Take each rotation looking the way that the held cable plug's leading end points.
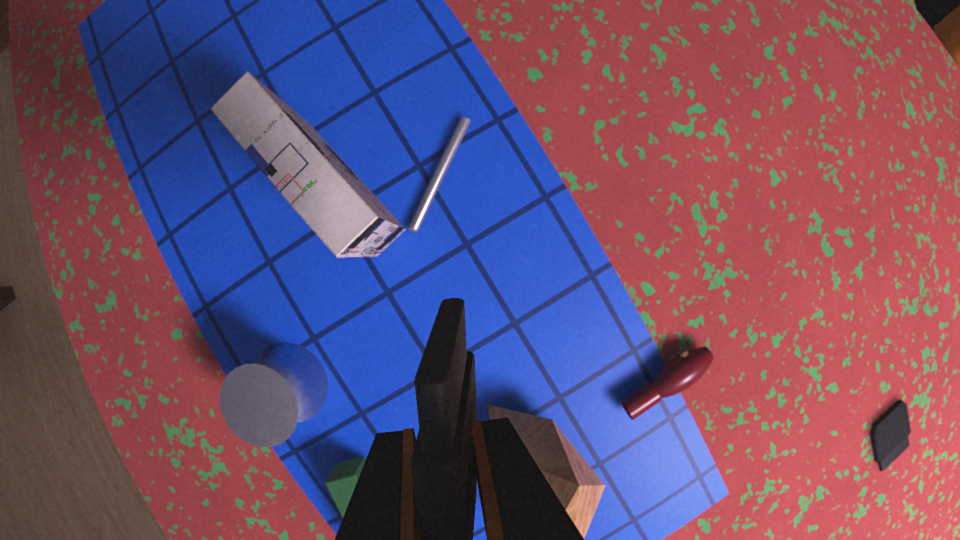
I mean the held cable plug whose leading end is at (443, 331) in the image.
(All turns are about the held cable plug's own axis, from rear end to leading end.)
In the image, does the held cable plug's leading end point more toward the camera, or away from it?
toward
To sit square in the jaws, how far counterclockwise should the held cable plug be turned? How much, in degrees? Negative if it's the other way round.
-8.5
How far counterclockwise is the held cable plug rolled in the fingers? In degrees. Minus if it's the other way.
8.5
